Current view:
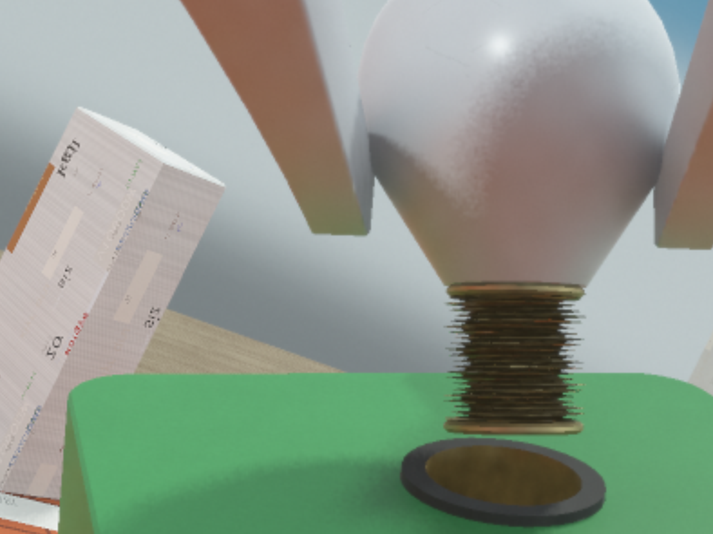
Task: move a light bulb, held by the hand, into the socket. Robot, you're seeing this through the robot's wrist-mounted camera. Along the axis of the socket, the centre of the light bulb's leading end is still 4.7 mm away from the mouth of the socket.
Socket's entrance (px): (504, 473)
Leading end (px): (513, 432)
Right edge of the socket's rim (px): (582, 483)
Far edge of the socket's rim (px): (507, 447)
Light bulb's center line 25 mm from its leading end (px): (516, 218)
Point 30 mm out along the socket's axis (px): (535, 220)
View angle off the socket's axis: 69 degrees
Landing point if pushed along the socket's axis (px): (508, 470)
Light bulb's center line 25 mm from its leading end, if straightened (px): (539, 221)
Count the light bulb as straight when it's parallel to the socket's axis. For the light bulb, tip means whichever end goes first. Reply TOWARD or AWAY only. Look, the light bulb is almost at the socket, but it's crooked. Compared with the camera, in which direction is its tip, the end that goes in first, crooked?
TOWARD
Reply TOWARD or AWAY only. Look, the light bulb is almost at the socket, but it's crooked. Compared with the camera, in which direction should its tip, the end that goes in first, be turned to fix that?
AWAY
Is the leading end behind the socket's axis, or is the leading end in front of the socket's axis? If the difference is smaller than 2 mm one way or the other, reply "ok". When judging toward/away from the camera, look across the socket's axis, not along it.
ok
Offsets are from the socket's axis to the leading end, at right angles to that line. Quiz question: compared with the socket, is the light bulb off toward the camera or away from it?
Away from it
